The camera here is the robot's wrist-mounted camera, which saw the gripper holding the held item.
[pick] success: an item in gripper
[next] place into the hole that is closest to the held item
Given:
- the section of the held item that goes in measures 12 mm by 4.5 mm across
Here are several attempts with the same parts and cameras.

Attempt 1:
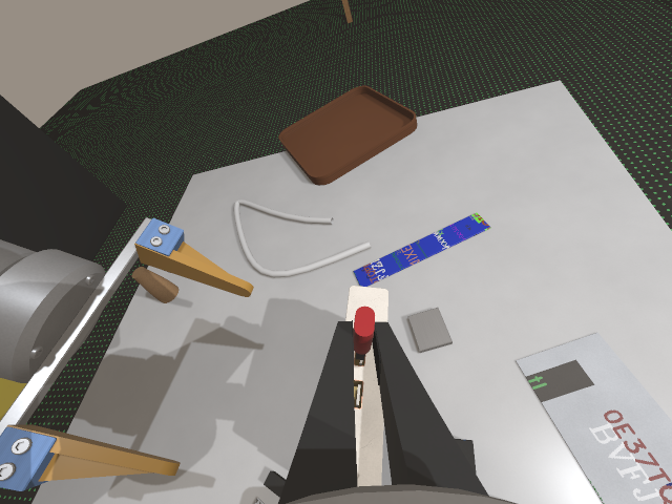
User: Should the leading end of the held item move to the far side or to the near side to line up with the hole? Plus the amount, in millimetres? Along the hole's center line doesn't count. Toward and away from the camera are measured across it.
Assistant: 0 mm

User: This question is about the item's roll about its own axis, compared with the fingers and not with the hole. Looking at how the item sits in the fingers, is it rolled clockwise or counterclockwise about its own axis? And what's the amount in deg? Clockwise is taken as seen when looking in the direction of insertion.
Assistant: clockwise, 5 degrees

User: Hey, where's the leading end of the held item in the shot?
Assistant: (360, 348)

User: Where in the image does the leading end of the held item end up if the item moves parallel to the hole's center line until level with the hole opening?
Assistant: (360, 353)

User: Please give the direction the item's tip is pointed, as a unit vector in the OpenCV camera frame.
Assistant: [0.00, 0.58, 0.82]

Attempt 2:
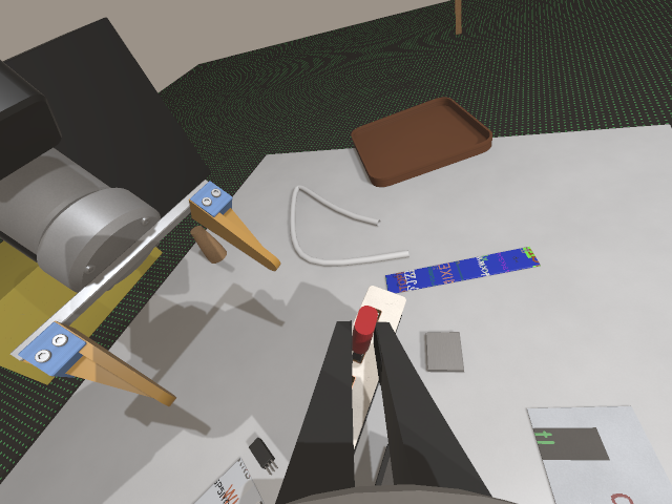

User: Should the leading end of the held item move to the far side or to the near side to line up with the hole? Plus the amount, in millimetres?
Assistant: far side, 3 mm

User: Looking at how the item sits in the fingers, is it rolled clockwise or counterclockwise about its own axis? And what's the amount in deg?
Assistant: clockwise, 17 degrees

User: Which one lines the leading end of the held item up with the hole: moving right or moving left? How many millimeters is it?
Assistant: right, 1 mm

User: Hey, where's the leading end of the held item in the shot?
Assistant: (359, 349)

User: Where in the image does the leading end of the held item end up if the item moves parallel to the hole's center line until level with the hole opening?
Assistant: (358, 355)

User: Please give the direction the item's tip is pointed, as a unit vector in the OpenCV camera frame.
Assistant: [-0.05, 0.60, 0.80]

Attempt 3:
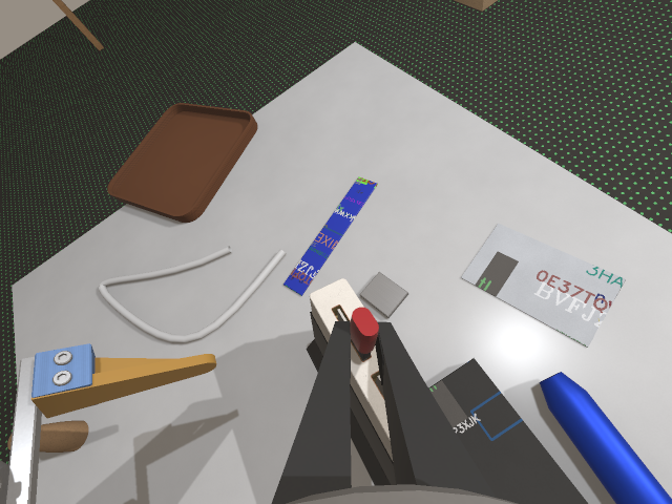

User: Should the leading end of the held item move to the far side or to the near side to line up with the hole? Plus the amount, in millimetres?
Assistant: 0 mm

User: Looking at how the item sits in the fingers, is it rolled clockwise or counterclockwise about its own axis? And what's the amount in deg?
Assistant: counterclockwise, 30 degrees

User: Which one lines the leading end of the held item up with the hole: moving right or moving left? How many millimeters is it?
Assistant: 0 mm

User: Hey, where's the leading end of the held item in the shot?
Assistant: (360, 348)

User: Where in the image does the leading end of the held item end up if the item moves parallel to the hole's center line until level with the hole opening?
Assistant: (360, 348)

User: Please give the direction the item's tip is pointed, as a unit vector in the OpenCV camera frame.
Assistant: [-0.01, 0.57, 0.82]

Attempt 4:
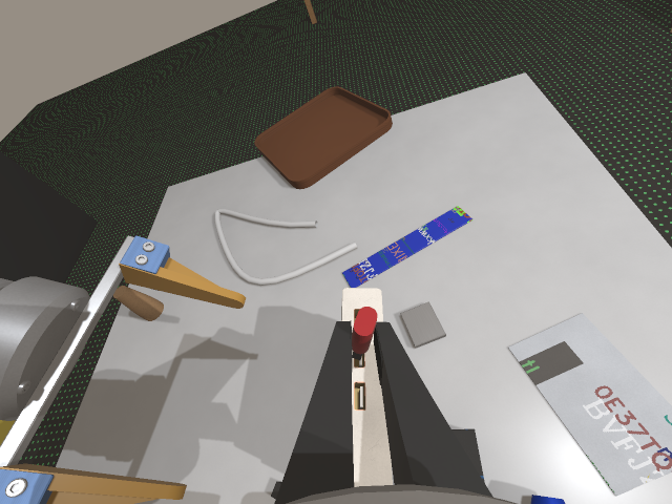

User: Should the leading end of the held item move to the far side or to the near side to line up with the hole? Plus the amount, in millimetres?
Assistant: 0 mm

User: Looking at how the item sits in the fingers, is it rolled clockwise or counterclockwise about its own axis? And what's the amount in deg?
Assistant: clockwise, 19 degrees

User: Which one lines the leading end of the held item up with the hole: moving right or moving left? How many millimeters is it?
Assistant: 0 mm

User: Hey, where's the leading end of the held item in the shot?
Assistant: (359, 348)

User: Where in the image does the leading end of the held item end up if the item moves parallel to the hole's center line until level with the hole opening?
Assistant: (359, 354)

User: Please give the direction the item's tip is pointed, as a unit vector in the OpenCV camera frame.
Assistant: [-0.03, 0.58, 0.82]

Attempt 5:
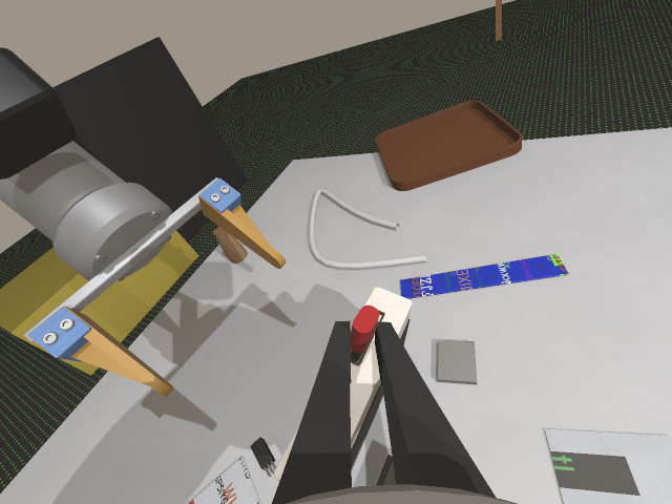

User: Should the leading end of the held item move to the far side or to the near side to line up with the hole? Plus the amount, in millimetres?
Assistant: 0 mm

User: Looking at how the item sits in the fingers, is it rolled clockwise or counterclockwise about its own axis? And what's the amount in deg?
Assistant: clockwise, 29 degrees

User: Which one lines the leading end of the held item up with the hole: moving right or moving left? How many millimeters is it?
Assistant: 0 mm

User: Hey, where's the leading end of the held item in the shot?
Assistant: (359, 349)

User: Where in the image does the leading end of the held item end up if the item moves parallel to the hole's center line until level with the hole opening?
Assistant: (359, 353)

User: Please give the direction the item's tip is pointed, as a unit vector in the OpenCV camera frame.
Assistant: [-0.04, 0.62, 0.78]

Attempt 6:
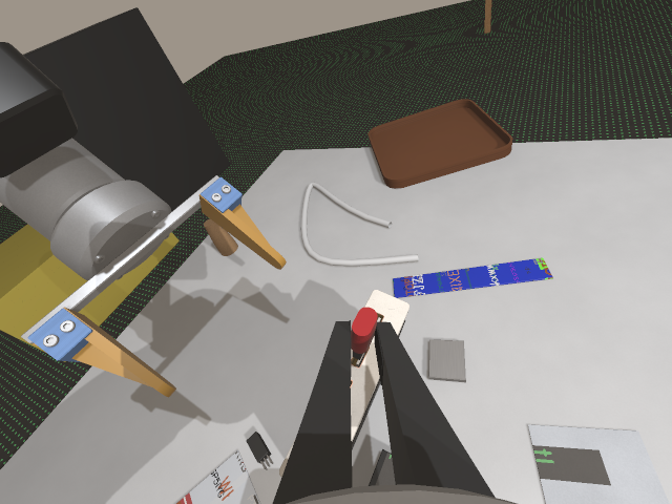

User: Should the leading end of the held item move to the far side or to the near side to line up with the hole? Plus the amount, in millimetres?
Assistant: 0 mm

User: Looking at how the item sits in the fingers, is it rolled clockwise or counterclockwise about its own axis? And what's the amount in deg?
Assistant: clockwise, 26 degrees

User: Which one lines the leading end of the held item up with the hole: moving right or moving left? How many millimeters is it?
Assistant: 0 mm

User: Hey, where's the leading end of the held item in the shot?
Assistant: (360, 348)

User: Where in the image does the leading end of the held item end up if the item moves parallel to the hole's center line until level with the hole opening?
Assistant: (360, 355)

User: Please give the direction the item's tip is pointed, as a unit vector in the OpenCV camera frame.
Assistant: [0.00, 0.57, 0.82]

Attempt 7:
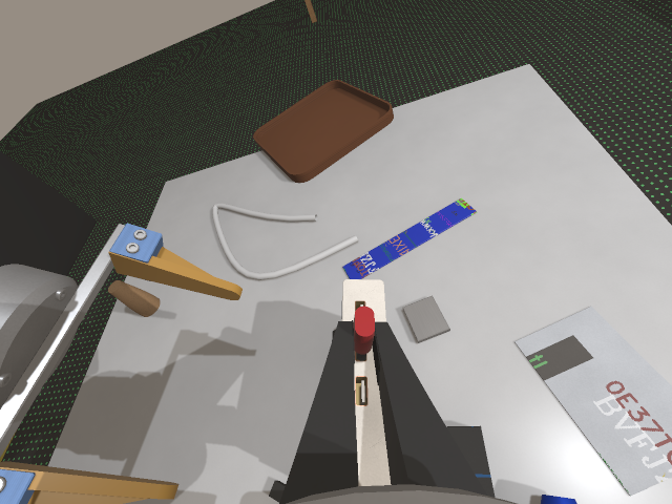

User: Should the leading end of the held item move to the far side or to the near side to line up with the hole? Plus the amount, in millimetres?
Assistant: 0 mm

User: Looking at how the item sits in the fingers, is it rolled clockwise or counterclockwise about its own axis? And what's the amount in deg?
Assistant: 0 degrees

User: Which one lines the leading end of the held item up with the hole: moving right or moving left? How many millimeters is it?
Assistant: 0 mm

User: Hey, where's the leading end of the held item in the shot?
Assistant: (360, 348)

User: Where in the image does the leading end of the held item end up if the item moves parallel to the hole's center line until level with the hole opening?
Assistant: (360, 348)

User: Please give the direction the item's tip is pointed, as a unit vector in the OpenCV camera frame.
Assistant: [0.00, 0.58, 0.82]

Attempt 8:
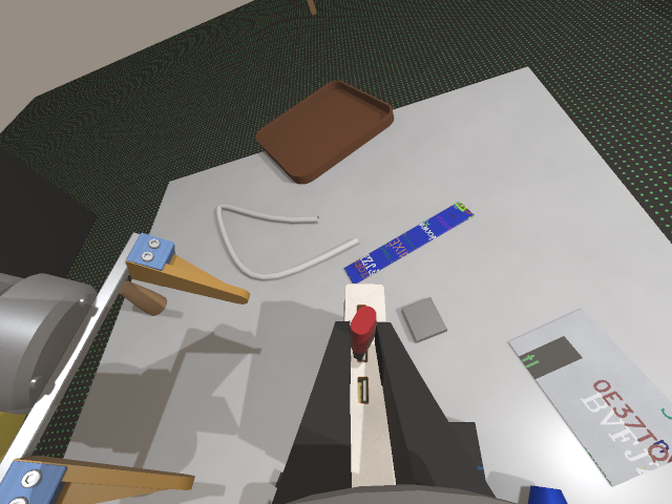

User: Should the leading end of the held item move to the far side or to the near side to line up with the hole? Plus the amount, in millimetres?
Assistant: far side, 3 mm

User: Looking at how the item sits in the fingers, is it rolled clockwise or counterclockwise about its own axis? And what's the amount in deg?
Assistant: clockwise, 29 degrees

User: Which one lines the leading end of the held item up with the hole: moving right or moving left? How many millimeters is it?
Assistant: 0 mm

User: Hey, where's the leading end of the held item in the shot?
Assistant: (362, 349)

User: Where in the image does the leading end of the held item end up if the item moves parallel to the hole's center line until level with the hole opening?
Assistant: (361, 355)

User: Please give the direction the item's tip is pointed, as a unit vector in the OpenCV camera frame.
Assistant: [0.04, 0.60, 0.80]
